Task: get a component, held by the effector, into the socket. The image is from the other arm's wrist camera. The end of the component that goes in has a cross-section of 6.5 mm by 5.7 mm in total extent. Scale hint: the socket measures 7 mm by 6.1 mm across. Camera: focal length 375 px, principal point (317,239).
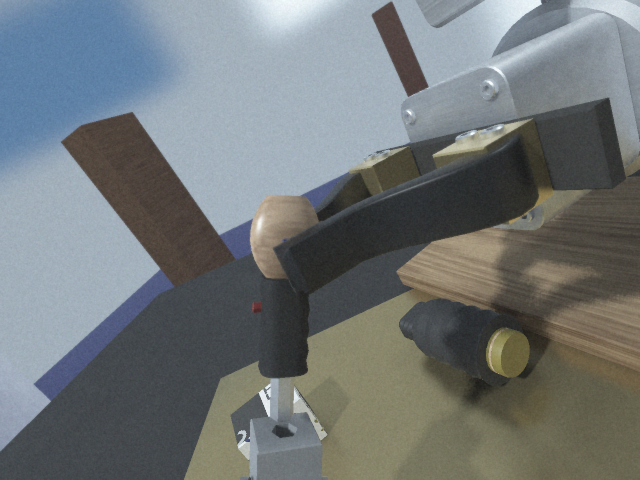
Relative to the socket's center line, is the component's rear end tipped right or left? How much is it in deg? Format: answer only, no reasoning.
0.0°

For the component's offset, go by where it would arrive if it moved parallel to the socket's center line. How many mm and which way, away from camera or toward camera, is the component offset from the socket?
1.5 mm away from the camera.

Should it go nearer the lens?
Yes
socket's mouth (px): (284,430)
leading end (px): (281,416)
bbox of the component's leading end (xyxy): [270, 410, 292, 422]
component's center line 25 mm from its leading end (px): (283,327)
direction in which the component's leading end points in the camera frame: [-0.03, 1.00, 0.08]
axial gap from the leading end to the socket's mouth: 3.1 mm
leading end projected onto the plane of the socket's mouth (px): (281,427)
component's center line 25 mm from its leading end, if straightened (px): (283,327)
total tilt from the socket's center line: 0.0°
